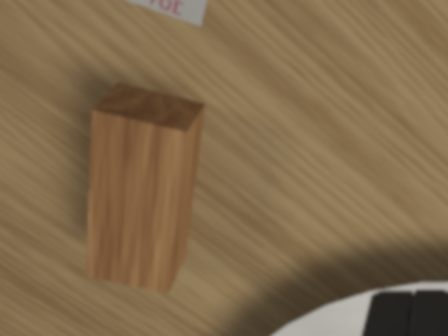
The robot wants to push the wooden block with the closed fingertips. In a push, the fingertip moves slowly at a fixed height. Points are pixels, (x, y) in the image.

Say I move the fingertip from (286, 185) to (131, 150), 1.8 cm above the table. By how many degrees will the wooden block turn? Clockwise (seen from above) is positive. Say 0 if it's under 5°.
-29
